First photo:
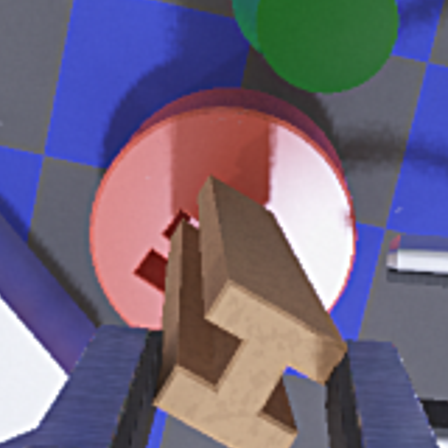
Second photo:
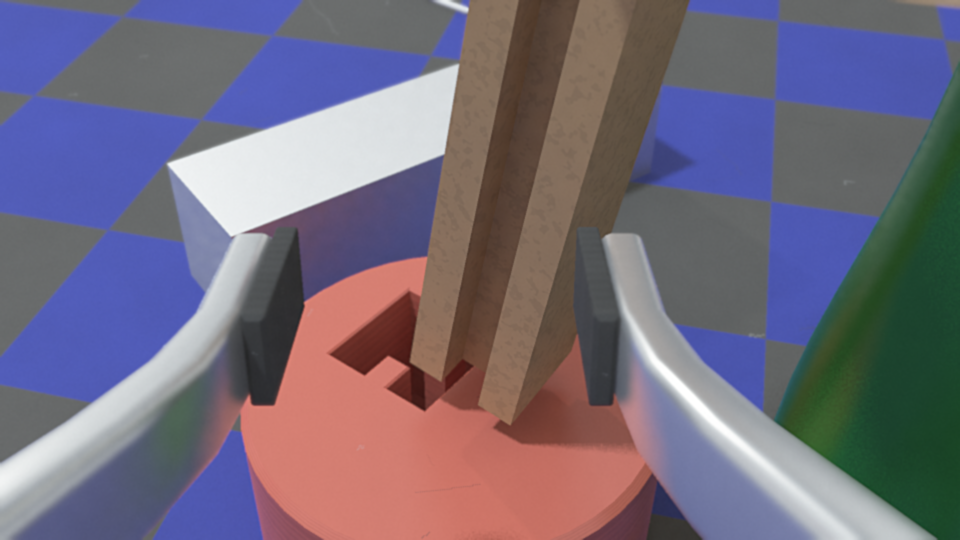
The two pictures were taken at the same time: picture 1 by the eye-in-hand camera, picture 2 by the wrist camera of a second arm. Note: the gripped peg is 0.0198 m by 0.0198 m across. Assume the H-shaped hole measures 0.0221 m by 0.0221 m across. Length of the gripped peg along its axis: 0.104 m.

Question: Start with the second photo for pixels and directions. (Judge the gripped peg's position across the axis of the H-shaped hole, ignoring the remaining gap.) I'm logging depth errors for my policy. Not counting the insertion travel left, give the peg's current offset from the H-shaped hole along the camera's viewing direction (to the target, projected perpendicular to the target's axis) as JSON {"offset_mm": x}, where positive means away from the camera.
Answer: {"offset_mm": -9.9}
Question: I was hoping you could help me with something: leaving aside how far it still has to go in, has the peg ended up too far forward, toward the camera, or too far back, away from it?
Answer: forward
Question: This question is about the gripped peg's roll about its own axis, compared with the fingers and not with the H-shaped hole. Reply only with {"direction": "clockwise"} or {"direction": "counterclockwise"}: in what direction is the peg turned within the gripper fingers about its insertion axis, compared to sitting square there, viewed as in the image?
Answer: {"direction": "clockwise"}
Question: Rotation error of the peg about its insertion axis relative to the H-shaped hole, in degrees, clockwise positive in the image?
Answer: -4
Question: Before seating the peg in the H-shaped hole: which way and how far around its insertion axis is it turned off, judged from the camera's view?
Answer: counterclockwise 4°
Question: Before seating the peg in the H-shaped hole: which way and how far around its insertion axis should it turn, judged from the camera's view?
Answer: clockwise 4°
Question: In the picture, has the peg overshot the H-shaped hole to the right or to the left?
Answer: It has overshot to the right.
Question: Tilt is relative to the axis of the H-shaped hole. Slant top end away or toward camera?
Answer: away
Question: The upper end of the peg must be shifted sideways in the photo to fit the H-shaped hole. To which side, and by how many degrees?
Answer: Left, 8°
